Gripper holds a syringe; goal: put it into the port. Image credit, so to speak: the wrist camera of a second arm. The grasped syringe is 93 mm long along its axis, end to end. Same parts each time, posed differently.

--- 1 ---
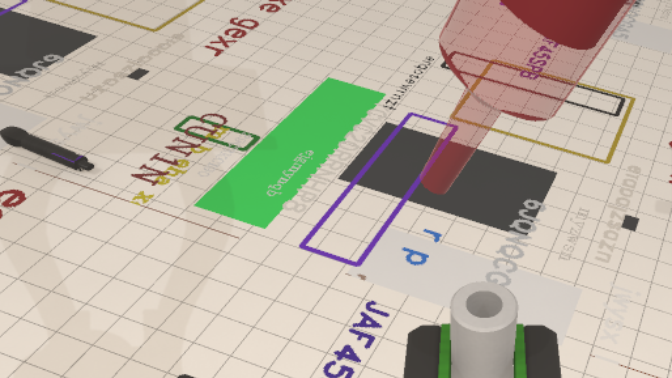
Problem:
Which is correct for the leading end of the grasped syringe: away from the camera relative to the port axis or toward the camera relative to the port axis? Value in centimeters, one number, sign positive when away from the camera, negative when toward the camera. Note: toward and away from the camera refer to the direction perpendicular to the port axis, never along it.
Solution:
0.07
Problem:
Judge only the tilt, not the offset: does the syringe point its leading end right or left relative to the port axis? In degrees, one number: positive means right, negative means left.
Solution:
-27
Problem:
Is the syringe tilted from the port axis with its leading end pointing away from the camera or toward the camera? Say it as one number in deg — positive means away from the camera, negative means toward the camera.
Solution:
2
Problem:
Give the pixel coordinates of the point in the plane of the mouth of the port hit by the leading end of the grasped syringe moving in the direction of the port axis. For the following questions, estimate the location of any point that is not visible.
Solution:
x=438, y=300

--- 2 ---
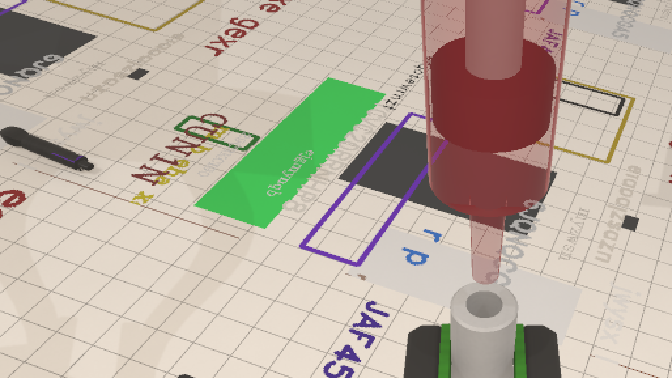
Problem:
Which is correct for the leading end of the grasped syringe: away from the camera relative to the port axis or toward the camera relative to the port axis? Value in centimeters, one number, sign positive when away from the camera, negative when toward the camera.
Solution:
0.00
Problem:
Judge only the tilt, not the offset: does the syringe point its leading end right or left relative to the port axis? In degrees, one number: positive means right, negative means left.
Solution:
0
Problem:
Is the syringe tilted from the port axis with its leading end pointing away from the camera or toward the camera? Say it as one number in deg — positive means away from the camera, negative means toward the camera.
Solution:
0
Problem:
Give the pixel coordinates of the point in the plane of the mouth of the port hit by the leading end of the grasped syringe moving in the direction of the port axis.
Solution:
x=484, y=304

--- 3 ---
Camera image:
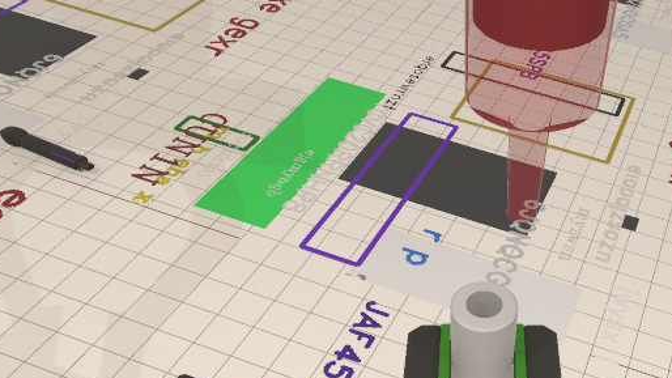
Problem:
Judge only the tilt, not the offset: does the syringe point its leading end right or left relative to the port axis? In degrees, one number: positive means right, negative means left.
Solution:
0
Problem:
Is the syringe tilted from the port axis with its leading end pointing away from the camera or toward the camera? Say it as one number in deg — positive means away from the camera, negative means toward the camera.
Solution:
0
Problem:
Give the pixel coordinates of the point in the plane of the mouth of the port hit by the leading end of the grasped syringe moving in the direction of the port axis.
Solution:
x=513, y=305

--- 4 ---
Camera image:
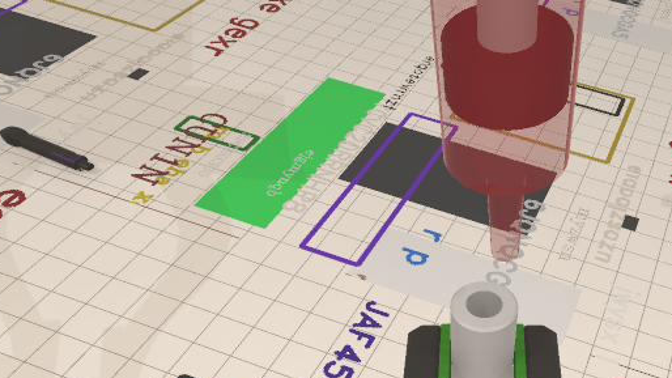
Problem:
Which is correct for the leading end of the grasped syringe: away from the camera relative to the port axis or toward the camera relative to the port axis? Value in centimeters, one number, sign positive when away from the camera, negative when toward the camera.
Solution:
0.07
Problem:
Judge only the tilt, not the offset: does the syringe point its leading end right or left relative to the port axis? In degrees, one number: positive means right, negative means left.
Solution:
2
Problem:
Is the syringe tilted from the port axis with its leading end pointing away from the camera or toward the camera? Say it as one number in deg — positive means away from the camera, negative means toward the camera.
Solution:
4
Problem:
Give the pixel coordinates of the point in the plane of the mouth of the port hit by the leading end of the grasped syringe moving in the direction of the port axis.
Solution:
x=501, y=301

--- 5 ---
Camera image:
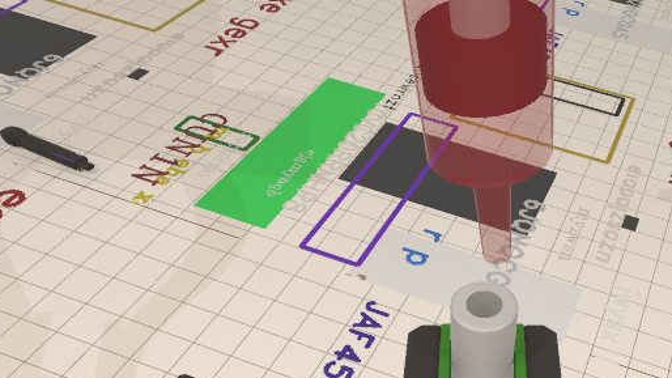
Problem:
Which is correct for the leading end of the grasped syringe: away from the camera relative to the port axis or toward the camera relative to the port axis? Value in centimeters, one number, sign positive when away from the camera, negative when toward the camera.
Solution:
-0.07
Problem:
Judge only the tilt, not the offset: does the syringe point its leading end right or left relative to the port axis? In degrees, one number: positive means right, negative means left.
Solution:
5
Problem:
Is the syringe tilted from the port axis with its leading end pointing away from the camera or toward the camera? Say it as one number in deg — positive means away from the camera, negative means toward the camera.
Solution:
0
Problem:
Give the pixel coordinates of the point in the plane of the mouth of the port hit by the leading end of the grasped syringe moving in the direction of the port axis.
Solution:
x=494, y=308

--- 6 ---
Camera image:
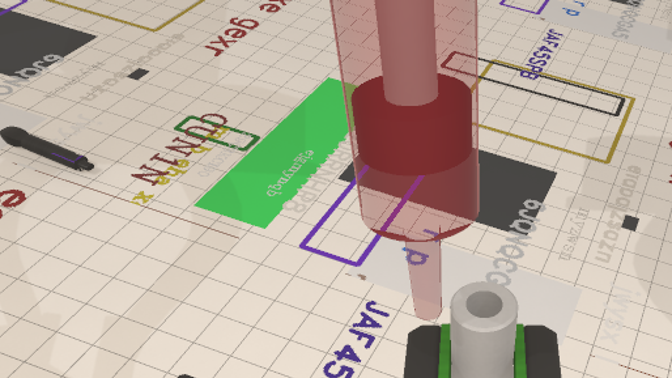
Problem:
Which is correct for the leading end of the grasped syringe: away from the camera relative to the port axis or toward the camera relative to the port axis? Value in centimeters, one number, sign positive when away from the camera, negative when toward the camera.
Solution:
-0.36
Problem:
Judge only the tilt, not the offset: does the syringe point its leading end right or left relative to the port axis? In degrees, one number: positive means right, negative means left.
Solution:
1
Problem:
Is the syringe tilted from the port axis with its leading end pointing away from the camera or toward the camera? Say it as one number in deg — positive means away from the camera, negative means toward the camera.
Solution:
-8
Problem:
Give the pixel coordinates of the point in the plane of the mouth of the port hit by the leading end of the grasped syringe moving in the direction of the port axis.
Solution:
x=428, y=323

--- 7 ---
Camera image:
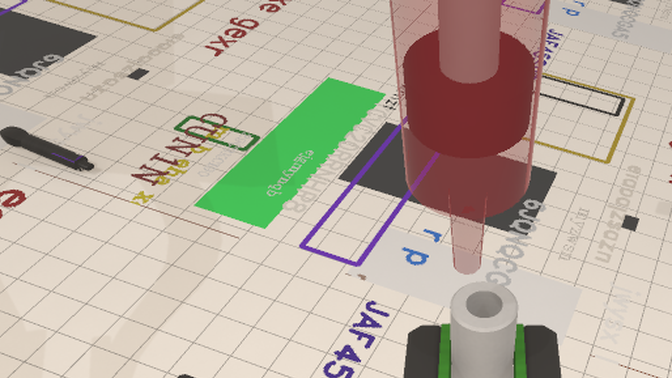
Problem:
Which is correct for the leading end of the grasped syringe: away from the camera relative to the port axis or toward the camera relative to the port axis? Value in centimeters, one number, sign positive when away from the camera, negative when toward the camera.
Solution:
0.01
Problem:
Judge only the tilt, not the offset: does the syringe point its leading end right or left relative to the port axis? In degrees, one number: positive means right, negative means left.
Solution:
0
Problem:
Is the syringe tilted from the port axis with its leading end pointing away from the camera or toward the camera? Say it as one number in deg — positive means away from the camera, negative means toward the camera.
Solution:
6
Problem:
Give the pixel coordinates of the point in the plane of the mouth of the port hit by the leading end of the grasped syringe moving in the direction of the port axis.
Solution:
x=466, y=303

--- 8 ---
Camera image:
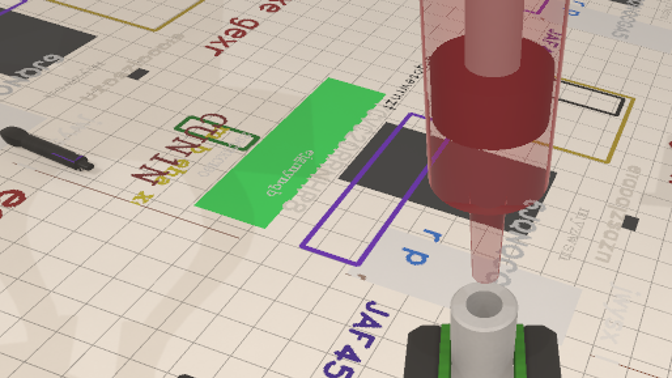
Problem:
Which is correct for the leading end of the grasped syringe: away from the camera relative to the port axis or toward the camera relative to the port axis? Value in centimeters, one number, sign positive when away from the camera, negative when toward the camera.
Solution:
0.00
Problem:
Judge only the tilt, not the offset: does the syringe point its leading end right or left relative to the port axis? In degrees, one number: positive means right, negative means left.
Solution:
0
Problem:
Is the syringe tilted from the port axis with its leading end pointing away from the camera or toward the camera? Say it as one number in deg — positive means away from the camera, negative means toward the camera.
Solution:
-1
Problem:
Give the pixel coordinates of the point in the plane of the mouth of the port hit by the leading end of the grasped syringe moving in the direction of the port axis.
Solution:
x=484, y=304
